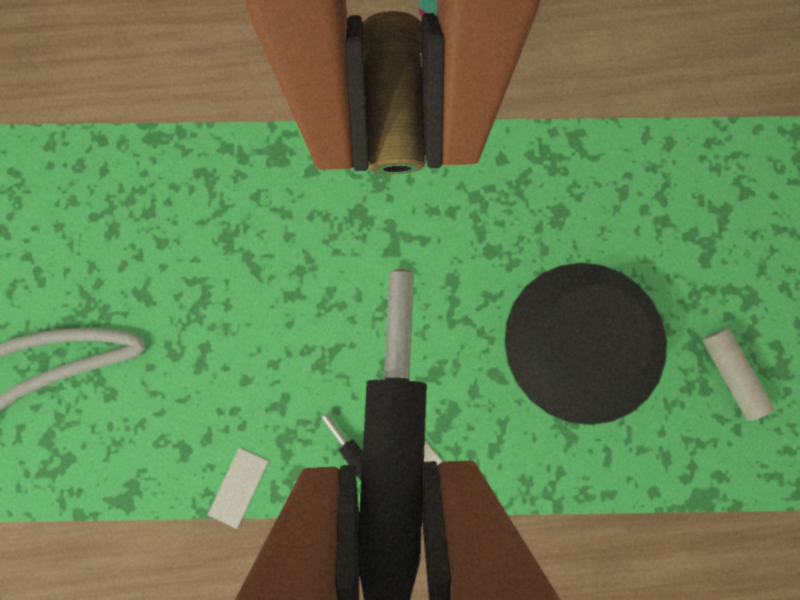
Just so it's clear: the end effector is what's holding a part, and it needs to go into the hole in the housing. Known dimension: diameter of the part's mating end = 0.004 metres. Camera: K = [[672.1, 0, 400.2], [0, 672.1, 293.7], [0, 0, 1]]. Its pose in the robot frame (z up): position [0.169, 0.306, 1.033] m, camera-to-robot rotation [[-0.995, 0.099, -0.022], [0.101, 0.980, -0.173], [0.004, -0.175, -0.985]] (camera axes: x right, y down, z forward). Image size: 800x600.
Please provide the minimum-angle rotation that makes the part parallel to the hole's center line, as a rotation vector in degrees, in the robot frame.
[-10, 1, 5]
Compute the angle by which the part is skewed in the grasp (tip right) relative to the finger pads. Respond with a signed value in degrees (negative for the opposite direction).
+5
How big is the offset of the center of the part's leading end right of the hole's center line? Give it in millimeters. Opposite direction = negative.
0
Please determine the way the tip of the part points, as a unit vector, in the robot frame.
[-0.15, -0.99, -0.04]
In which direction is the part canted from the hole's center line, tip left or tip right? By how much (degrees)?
right, 5°
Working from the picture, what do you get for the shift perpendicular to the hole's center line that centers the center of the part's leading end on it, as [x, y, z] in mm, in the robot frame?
[0.1, 0.0, -0.2]
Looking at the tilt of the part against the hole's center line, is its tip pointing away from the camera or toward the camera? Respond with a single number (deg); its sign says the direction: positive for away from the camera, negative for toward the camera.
+11
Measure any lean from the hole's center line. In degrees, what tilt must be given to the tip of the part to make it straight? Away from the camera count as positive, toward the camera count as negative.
-11°
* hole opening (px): (397, 168)
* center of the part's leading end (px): (401, 270)
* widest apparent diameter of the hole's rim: 28 px
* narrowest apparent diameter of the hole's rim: 6 px
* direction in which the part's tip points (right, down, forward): [0.05, -0.98, 0.21]
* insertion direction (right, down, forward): [-0.04, -1.00, 0.03]
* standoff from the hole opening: 17 mm
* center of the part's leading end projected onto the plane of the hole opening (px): (397, 168)
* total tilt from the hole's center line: 12°
